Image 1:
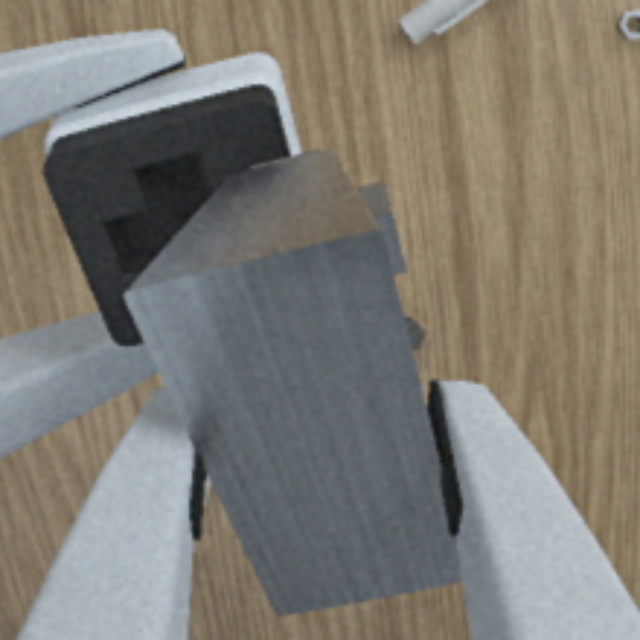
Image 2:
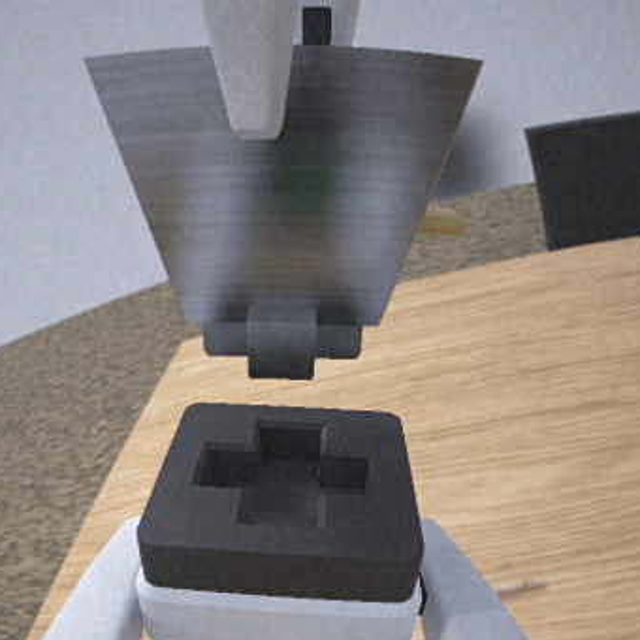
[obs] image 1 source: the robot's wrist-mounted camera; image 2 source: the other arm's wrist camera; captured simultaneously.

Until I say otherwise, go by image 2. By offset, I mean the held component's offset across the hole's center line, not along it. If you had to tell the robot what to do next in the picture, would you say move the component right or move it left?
I'd say move it right.
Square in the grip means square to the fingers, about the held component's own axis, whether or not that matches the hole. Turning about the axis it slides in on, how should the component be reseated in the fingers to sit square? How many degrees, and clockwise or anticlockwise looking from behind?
15.4 degrees clockwise
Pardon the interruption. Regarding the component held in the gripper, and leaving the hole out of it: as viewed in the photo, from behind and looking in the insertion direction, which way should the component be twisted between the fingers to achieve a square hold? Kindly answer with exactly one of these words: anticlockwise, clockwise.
clockwise
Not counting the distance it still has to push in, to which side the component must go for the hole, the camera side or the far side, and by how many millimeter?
To the camera side, 22.4 mm.
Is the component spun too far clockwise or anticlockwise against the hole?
anticlockwise
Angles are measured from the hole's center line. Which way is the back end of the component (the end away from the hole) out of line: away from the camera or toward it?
Toward it
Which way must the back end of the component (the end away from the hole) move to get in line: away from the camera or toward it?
Away from the camera
